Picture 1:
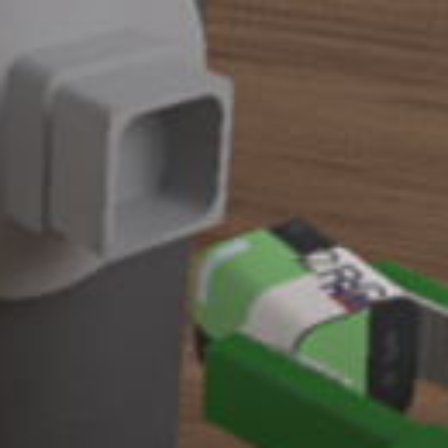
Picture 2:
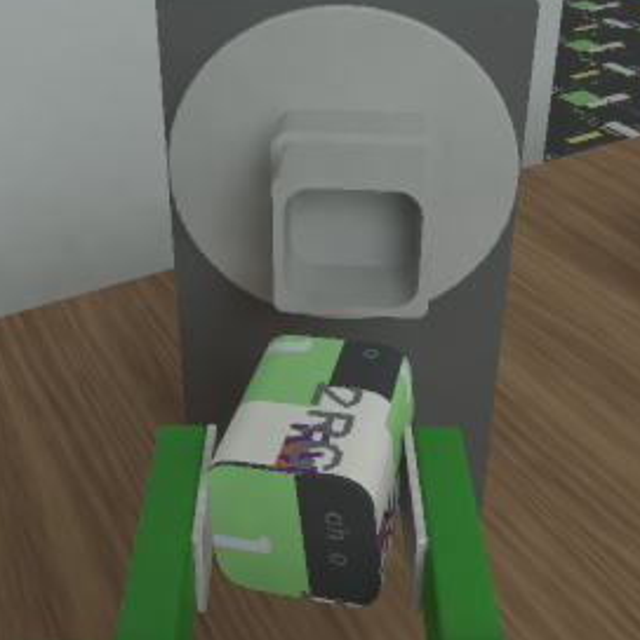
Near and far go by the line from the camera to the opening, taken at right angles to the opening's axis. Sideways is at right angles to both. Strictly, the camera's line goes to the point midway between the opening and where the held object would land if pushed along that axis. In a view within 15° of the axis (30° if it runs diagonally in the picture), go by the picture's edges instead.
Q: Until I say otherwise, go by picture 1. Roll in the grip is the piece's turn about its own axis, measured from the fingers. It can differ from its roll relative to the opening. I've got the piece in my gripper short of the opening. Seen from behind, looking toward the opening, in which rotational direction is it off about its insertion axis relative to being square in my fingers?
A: Counter-clockwise

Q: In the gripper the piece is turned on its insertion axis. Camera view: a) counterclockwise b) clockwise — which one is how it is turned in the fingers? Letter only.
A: a

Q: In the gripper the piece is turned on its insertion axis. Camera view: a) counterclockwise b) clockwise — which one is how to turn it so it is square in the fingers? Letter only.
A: b

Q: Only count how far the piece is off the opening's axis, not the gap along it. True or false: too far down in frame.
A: True

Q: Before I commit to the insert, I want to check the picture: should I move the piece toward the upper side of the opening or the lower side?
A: Move it toward the upper side in the picture.

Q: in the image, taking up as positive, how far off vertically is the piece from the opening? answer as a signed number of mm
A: -11.9 mm

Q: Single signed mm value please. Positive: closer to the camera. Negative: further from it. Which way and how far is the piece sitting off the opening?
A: -7.3

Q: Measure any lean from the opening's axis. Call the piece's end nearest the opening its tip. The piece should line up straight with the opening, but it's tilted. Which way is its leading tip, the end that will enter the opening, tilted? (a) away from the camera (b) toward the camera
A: a

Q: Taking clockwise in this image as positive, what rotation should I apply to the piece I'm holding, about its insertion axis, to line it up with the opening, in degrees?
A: +5.4°

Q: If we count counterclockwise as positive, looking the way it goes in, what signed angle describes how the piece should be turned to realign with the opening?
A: -5.4°

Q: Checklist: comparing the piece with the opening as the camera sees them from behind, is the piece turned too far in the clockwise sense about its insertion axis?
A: No

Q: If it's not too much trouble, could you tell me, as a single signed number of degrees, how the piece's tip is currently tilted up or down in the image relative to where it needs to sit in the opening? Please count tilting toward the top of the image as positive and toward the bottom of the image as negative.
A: +7.4°
